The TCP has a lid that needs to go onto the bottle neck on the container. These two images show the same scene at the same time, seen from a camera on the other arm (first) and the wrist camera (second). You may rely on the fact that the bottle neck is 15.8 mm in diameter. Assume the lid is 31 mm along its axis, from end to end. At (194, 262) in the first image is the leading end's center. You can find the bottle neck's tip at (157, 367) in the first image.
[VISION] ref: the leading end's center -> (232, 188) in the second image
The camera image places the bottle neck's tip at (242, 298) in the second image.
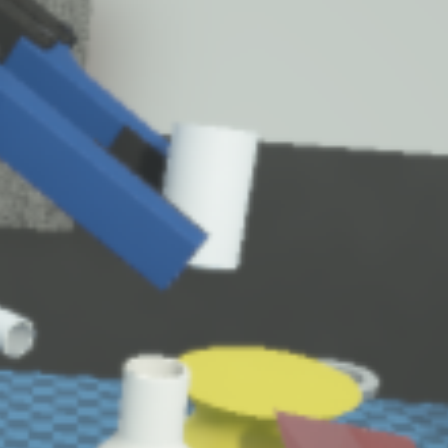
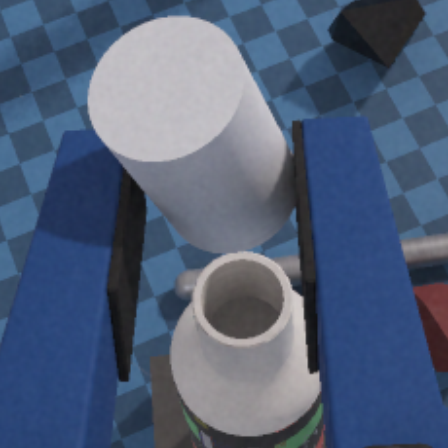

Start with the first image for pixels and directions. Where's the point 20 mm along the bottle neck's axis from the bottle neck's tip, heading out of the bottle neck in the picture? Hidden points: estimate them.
(166, 288)
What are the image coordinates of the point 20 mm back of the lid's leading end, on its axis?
(208, 175)
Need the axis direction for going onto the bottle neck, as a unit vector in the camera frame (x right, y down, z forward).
[-0.06, 0.92, 0.39]
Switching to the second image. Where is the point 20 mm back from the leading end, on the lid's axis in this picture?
(190, 126)
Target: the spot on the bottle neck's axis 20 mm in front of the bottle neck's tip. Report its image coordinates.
(236, 248)
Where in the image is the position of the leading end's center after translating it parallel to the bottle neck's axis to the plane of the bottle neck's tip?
(240, 262)
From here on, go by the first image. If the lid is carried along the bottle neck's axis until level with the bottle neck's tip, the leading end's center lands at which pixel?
(181, 372)
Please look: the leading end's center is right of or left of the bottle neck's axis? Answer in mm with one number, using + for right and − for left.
6
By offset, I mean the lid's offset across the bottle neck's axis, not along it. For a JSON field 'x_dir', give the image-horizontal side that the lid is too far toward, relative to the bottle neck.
right
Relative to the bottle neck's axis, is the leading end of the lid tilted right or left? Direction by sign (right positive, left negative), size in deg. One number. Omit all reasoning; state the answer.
-2
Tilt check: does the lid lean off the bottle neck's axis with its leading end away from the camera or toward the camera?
Toward
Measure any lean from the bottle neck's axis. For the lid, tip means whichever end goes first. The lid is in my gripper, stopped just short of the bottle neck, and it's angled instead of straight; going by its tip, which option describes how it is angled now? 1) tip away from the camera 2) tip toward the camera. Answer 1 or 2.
2
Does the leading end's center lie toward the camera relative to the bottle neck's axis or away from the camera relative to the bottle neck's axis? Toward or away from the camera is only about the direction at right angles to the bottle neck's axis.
Toward
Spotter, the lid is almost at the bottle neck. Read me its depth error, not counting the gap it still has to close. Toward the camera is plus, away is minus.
+1 mm
